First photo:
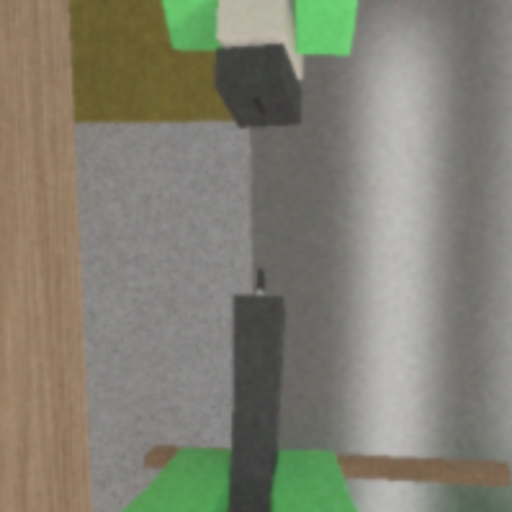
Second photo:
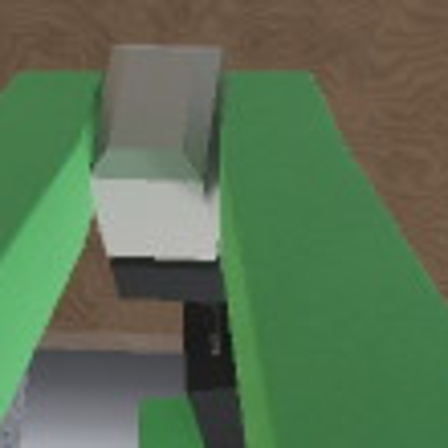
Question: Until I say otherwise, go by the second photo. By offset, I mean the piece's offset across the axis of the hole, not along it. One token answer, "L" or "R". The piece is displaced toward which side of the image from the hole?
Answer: R
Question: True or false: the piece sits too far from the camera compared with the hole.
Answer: True
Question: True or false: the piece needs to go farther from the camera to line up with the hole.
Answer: False
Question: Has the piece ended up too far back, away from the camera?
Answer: Yes
